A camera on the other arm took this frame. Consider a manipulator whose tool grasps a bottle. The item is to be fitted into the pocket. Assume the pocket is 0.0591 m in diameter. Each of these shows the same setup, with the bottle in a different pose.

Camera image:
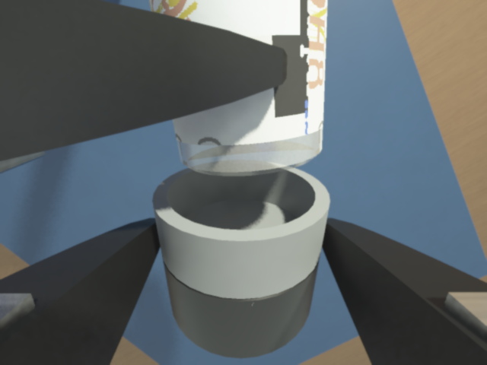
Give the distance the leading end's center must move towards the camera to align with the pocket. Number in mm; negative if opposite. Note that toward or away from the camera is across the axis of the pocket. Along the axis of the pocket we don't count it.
1.2
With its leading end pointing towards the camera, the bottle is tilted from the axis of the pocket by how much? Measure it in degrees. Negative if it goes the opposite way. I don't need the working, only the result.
2.8
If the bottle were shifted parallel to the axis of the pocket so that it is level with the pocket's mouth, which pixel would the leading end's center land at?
(249, 185)

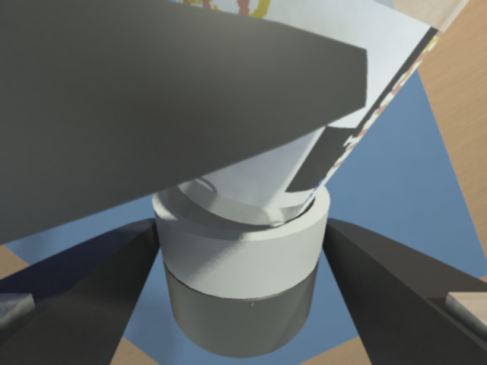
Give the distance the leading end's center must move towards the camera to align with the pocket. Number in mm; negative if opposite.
-8.2
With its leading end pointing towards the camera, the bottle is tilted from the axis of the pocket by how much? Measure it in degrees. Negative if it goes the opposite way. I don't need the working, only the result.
-20.6
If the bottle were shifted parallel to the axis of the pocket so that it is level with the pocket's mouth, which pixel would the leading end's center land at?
(242, 196)

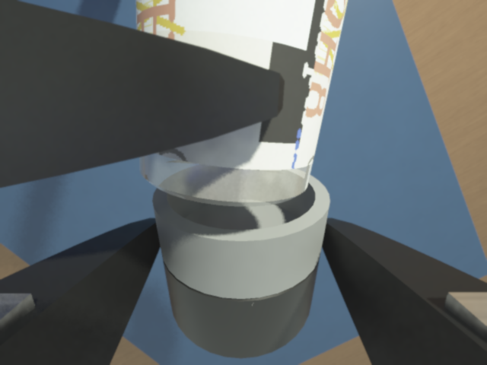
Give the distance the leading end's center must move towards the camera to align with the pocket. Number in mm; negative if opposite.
-14.2
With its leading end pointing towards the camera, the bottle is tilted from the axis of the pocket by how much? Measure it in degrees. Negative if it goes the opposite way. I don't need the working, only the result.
6.2
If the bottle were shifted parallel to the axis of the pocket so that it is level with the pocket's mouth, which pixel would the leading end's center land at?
(226, 204)

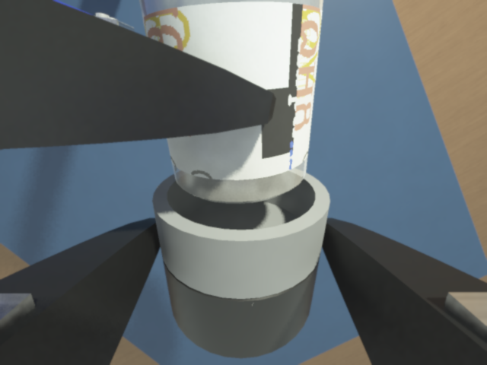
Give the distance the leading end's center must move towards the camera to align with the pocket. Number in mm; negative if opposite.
4.6
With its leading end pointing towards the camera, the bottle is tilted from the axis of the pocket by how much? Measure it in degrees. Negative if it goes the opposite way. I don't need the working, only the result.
-4.1
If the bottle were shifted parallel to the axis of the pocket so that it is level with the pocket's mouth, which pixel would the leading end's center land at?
(240, 182)

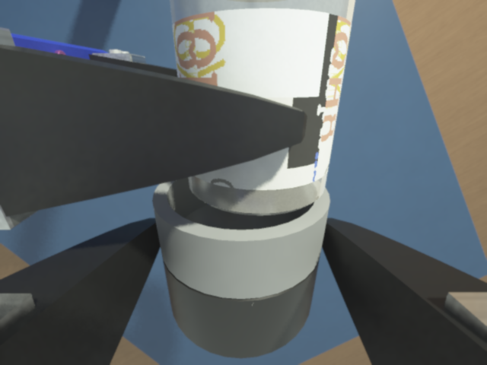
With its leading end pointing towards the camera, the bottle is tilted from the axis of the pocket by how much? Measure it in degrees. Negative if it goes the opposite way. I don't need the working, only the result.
0.1
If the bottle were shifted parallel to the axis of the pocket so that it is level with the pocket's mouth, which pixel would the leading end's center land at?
(255, 187)

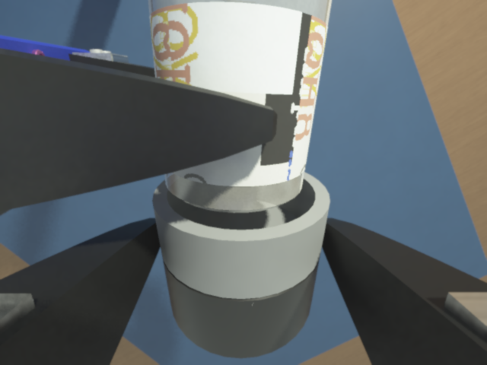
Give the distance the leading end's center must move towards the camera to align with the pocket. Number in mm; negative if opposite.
-0.3
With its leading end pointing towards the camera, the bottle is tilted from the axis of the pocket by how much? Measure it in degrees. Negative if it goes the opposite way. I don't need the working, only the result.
1.1
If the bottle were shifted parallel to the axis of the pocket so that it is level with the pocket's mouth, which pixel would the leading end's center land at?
(234, 187)

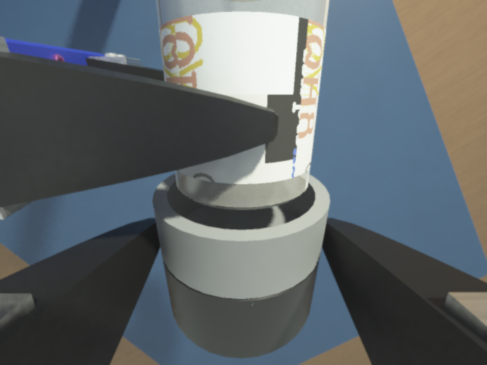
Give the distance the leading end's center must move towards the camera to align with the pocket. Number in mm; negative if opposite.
2.5
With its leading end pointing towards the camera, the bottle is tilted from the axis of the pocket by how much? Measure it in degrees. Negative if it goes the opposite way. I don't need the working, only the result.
2.6
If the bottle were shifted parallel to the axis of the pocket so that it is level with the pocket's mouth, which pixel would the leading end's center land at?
(242, 184)

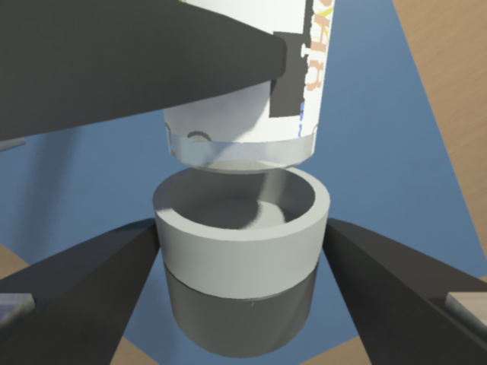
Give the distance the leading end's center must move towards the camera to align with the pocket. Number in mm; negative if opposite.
0.0
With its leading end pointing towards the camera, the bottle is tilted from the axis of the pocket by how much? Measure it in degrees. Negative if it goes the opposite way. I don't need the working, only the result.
0.0
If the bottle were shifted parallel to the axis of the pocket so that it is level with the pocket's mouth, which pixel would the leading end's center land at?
(241, 187)
